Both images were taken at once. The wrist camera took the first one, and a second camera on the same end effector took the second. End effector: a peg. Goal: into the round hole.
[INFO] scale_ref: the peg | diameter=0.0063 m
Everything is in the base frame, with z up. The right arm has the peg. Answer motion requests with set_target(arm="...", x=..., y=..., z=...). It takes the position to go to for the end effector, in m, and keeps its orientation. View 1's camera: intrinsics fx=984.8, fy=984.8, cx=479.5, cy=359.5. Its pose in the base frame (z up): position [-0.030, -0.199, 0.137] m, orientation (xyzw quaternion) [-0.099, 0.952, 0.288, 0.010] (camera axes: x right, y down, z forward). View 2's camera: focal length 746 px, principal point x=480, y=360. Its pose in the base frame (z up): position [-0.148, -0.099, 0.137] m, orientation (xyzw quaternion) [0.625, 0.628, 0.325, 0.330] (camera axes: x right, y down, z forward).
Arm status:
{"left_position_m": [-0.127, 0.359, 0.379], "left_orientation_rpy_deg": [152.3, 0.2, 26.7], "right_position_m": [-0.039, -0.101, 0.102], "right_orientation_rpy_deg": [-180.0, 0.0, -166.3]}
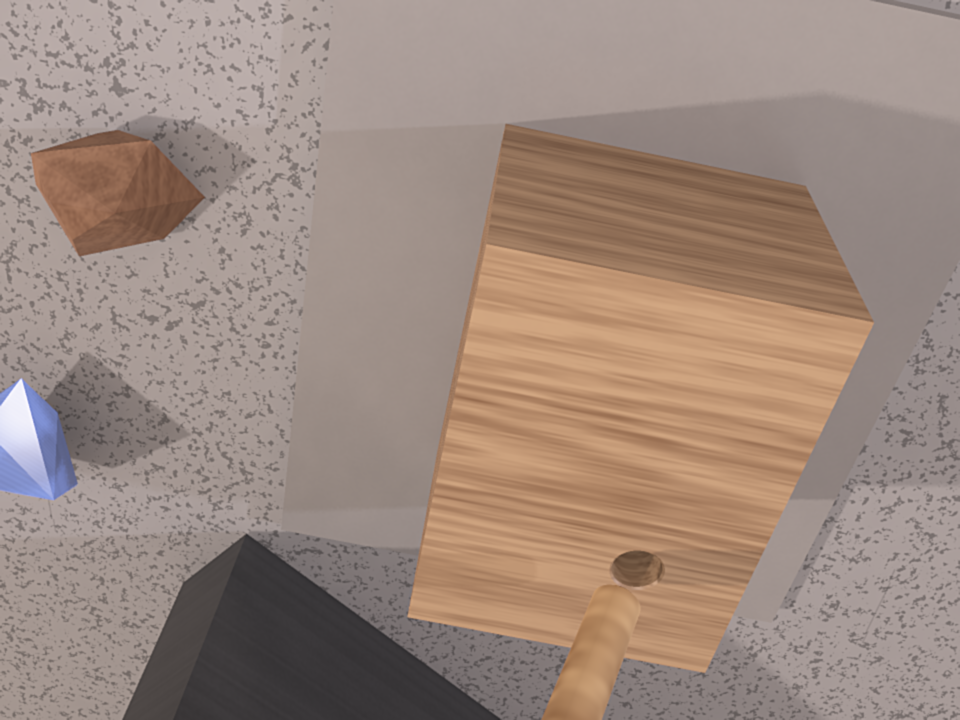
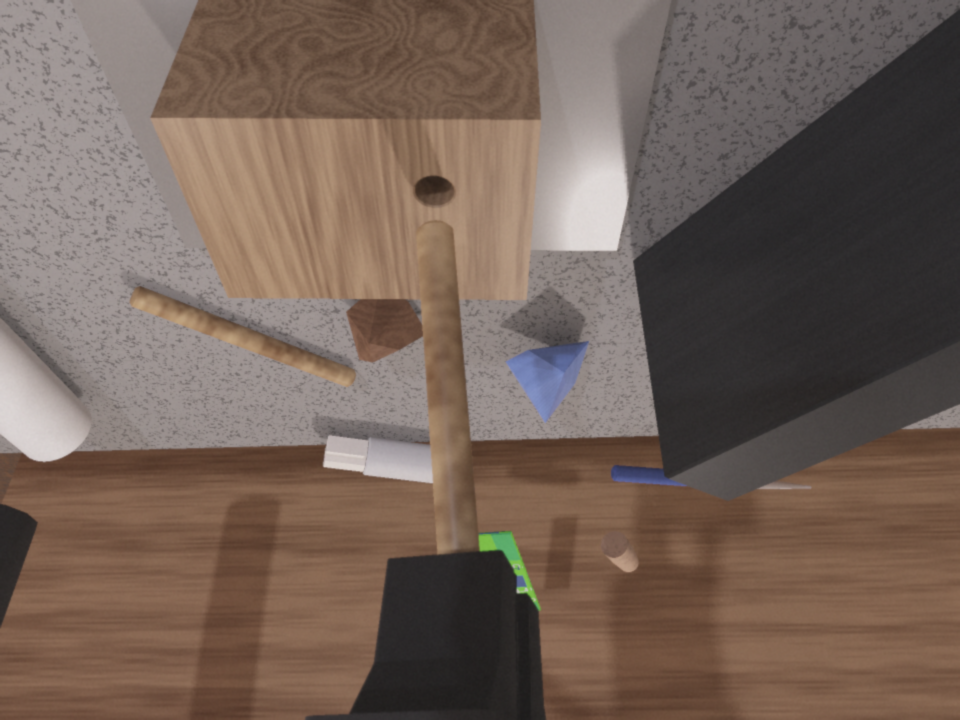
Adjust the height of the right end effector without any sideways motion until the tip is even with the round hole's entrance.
set_target(arm="right", x=-0.039, y=-0.101, z=0.097)
